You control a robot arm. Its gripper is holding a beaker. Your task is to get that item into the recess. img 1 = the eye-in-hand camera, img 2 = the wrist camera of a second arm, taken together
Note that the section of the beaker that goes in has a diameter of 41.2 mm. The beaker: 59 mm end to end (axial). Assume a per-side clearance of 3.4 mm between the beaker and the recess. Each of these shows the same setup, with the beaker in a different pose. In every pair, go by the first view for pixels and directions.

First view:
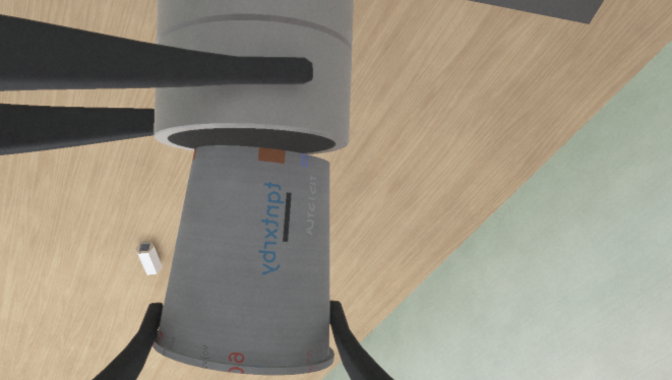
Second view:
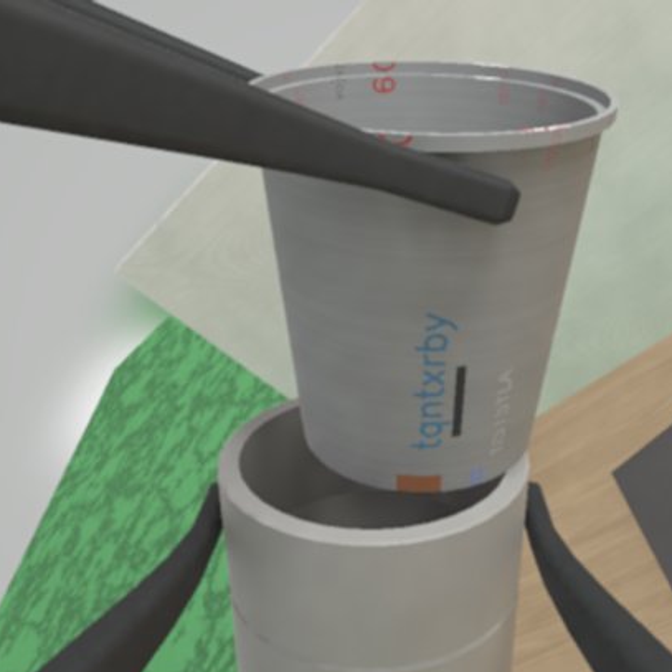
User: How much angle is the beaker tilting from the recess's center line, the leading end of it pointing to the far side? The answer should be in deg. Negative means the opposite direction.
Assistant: 0
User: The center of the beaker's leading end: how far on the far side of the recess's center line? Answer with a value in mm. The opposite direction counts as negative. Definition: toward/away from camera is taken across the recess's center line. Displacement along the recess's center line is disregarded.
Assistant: 8.7
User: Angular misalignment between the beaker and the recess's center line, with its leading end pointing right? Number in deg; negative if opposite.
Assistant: 4
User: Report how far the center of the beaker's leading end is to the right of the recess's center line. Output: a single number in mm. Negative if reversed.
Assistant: 3.2
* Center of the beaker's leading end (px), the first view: [262, 157]
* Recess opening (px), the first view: [251, 143]
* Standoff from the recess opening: 2.9 mm

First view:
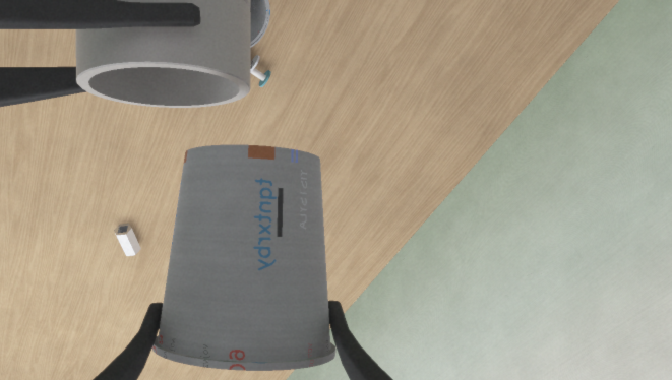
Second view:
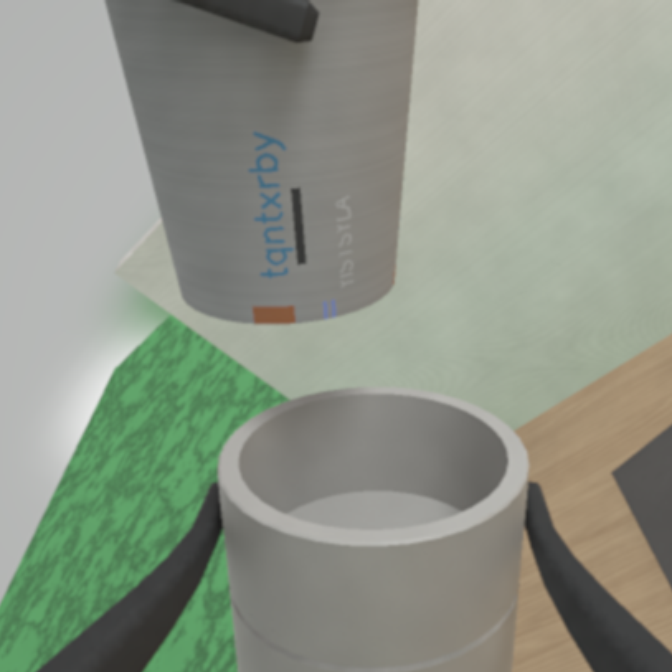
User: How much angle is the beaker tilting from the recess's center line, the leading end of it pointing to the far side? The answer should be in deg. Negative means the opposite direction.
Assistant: 2
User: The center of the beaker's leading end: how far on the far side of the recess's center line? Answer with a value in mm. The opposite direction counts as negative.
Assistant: -13.7
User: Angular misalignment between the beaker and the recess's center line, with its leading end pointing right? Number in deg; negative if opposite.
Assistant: 3
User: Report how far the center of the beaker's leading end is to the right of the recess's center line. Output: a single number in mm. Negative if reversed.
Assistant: 27.3
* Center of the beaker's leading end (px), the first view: [252, 157]
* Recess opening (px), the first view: [165, 89]
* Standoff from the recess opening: 23.5 mm

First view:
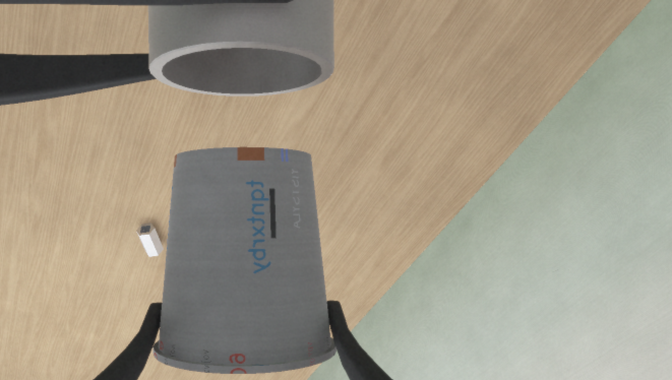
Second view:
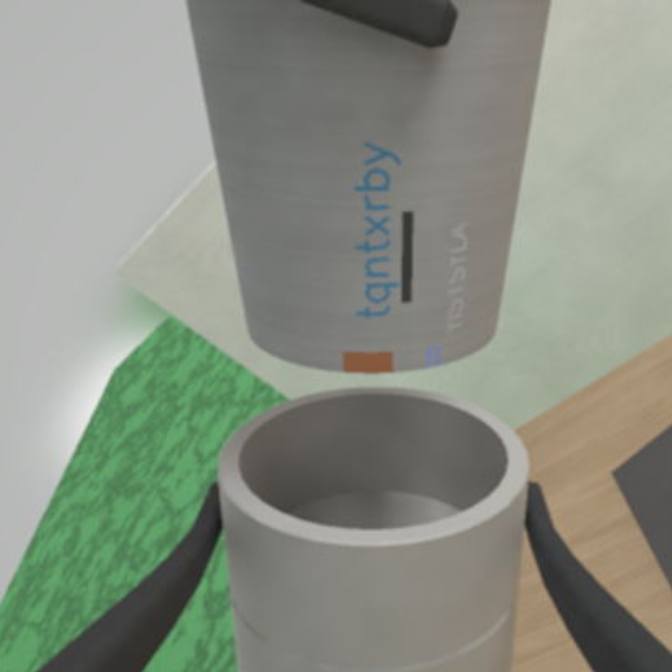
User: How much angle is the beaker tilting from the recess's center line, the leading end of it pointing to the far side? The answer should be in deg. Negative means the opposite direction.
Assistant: 0
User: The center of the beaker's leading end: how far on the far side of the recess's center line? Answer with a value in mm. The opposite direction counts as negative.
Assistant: 0.0
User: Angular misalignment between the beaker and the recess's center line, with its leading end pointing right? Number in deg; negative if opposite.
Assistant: 0
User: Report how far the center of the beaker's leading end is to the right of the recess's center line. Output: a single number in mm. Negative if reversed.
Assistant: 0.0
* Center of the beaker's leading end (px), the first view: [243, 157]
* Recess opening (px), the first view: [242, 74]
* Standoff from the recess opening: 24.9 mm

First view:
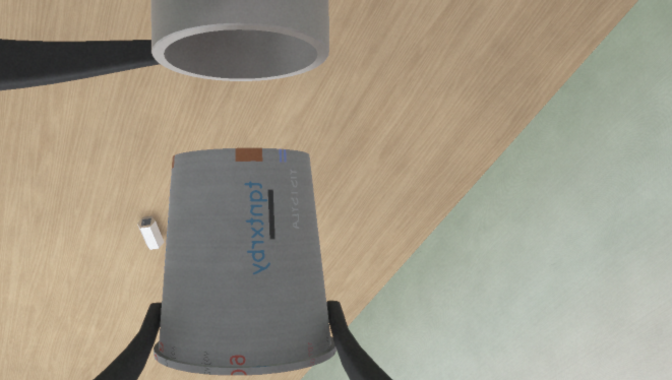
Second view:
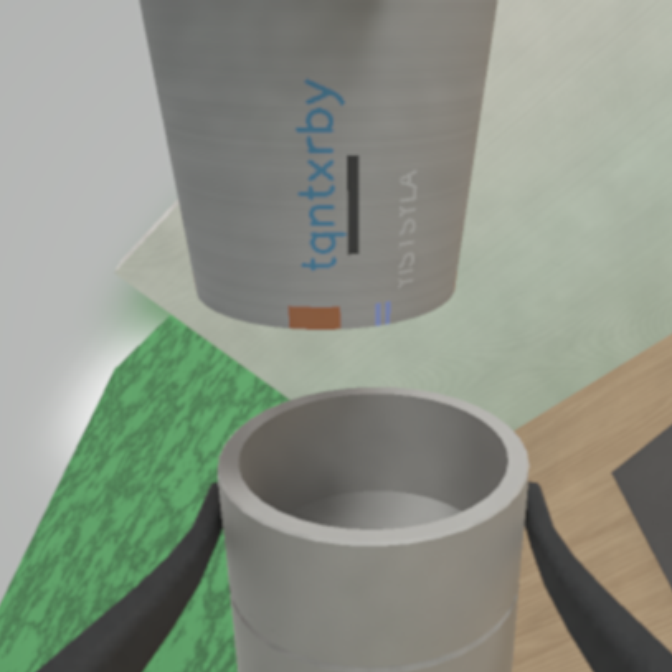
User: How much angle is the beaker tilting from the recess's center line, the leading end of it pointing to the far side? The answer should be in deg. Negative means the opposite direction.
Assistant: -1
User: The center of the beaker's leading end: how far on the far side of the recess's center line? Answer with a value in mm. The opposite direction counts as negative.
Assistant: -7.5
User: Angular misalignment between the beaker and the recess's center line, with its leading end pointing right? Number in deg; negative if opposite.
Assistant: -1
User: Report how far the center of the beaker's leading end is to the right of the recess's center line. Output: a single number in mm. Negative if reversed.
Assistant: -0.3
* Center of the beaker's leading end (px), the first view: [241, 157]
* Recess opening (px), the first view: [241, 57]
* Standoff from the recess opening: 32.1 mm

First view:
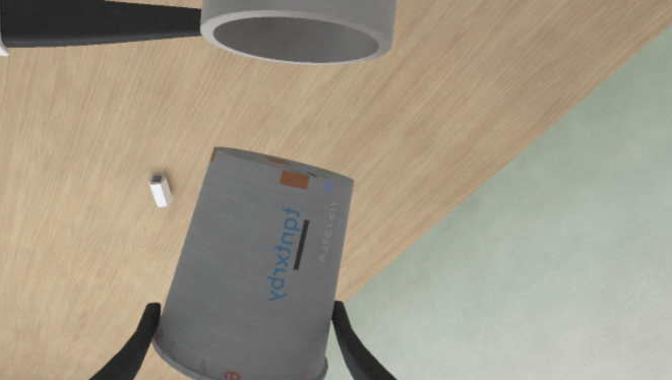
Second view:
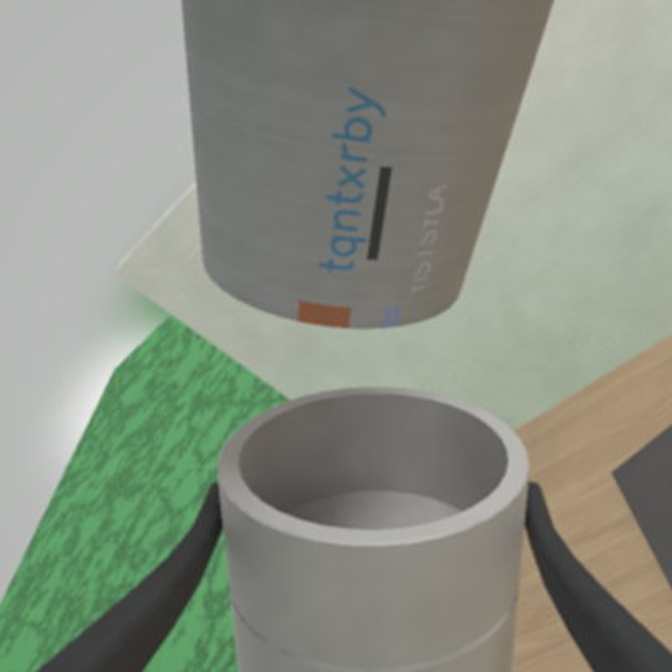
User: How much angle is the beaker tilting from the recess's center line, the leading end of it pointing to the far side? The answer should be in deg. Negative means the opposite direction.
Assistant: -6
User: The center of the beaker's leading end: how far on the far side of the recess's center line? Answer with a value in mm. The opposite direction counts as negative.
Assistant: -6.2
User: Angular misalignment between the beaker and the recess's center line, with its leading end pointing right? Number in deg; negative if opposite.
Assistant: 8
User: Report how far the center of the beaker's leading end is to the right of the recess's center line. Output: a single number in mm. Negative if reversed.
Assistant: 0.1
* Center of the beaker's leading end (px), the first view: [284, 163]
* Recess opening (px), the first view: [295, 43]
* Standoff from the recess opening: 35.1 mm
